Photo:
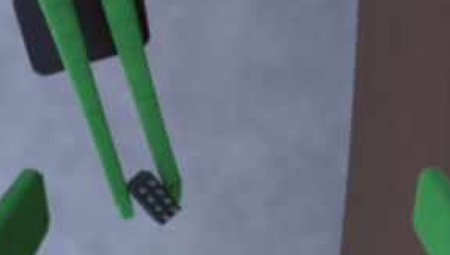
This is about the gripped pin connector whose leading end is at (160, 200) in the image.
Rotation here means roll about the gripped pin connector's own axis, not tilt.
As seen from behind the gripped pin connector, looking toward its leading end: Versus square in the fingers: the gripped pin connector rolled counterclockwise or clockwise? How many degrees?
24° clockwise
